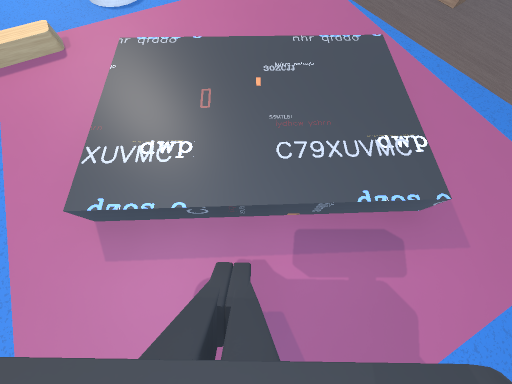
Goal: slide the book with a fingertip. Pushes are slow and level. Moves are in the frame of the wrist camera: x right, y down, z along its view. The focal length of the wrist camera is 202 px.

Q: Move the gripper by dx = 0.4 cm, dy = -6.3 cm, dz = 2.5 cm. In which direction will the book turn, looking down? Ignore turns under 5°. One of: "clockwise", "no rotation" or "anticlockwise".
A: no rotation

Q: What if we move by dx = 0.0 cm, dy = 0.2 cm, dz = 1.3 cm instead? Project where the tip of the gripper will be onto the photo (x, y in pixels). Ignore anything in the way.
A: [235, 271]

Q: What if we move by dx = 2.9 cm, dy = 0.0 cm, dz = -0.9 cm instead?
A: [293, 286]

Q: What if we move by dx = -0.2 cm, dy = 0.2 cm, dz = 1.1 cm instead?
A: [231, 273]

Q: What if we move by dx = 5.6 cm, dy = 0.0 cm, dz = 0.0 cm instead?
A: [345, 278]
